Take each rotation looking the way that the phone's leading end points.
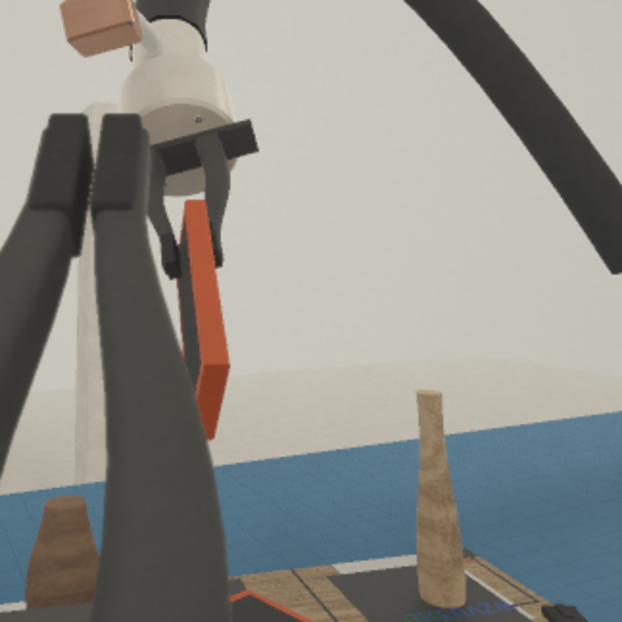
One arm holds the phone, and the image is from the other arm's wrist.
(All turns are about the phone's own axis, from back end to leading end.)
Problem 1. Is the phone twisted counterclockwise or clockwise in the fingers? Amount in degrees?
counterclockwise, 21.5°

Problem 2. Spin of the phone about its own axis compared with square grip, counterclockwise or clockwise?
counterclockwise
